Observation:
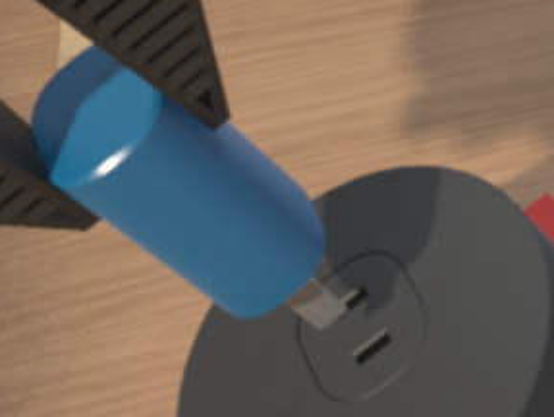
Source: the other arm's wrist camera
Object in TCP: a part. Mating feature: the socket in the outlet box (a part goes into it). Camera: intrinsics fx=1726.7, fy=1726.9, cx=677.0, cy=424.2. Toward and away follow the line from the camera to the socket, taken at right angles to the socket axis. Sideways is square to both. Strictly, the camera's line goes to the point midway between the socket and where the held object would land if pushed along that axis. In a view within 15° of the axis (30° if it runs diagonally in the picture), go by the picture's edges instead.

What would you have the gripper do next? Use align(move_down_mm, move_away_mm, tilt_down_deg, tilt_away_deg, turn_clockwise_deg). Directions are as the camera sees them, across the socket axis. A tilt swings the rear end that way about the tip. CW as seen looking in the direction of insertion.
align(-0.1, 0.0, 0, 0, 0)

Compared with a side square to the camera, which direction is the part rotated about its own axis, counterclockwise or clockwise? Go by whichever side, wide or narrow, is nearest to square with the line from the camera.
clockwise
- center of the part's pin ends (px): (322, 295)
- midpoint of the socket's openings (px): (360, 325)
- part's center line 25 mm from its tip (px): (238, 226)
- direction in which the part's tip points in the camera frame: [0.41, 0.41, 0.81]
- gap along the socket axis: 12.0 mm
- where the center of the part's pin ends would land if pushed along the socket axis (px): (360, 325)
